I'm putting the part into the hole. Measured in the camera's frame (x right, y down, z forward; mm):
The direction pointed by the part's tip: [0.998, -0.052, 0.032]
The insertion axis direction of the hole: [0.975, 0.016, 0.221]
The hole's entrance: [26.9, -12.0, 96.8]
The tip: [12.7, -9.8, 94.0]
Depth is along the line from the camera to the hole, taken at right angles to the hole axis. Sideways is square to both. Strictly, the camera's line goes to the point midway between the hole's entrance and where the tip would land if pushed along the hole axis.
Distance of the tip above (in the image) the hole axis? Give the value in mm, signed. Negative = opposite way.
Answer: -2.4
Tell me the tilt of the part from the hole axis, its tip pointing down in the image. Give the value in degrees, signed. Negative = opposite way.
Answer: -5
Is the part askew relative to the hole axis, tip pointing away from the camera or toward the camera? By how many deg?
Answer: toward, 10°
